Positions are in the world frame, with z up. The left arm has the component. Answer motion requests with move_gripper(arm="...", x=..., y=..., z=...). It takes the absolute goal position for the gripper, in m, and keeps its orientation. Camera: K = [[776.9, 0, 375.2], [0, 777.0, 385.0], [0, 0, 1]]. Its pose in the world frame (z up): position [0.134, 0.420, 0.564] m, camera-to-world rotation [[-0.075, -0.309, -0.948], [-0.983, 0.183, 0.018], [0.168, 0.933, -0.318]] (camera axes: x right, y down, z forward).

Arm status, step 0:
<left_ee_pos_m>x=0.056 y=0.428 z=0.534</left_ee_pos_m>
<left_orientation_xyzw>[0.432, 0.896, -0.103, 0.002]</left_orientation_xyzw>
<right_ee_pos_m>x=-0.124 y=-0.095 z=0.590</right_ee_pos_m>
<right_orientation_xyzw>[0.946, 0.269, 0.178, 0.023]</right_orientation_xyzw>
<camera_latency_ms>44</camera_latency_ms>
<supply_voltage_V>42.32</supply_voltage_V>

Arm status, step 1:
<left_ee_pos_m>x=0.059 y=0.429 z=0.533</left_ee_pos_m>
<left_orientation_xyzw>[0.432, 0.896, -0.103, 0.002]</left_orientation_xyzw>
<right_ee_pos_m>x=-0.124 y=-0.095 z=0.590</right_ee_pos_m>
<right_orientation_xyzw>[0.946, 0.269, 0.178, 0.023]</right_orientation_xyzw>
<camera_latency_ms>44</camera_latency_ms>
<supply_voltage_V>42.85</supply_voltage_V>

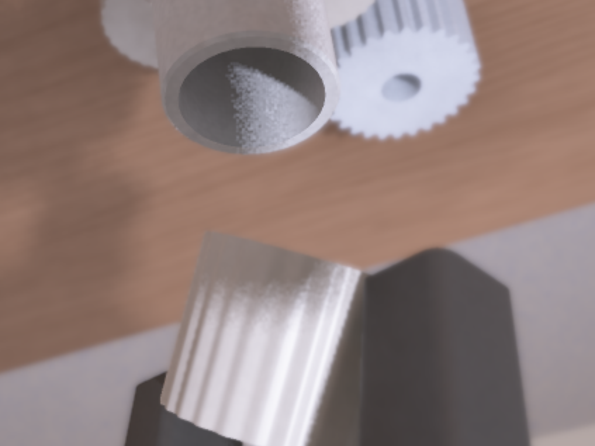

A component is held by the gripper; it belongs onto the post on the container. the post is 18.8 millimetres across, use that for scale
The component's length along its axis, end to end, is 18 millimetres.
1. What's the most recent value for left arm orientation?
[0.432, 0.896, -0.103, 0.002]
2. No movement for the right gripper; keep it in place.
move_gripper(arm="right", x=-0.124, y=-0.095, z=0.590)
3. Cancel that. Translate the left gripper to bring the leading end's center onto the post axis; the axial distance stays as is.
move_gripper(arm="left", x=0.064, y=0.433, z=0.533)
